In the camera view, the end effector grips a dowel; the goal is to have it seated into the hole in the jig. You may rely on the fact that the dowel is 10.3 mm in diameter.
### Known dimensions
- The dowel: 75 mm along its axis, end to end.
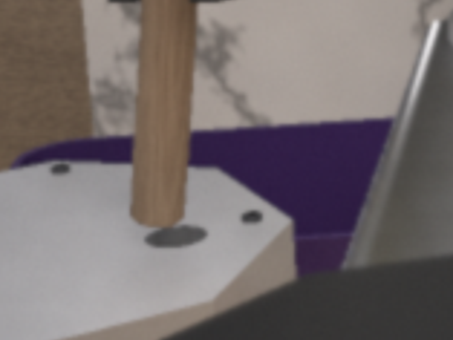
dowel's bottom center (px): x=157, y=216
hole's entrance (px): x=176, y=236
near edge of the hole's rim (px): x=177, y=247
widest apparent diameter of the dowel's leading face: 48 px
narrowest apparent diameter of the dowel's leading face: 23 px
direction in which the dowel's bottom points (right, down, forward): [-0.12, 0.94, 0.31]
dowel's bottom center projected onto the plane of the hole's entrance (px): x=159, y=242
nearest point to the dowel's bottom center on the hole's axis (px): x=174, y=210
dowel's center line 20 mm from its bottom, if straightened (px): x=149, y=116
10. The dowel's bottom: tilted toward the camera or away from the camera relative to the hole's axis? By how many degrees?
away, 9°
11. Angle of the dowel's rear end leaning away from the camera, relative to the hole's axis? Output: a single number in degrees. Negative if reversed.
-9
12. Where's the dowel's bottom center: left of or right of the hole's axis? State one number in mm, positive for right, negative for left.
-3.2
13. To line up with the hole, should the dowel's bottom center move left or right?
right
